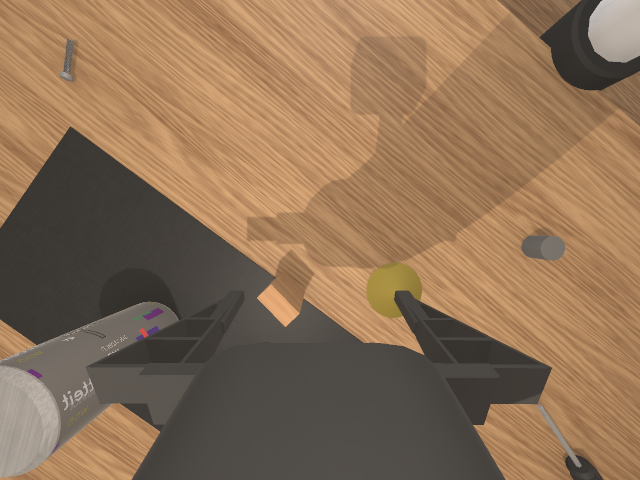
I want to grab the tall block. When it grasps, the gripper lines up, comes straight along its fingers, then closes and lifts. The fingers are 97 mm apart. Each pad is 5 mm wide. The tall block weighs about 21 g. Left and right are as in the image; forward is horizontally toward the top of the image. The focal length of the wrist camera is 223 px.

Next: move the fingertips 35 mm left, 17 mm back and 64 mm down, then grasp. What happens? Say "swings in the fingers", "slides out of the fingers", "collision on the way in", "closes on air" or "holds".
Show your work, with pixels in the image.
Open fingertips: (230, 293) and (334, 293)
Their height above the table: 35 mm
Way in: clear.
The fingers overlap it by 32 mm from their tips.
Width at the pads: 30 mm
Once gripped, the pads press on it head-on.
Weight: about 21 g
Center of mass: (284, 294)
The pads can hold that.
Answer: holds
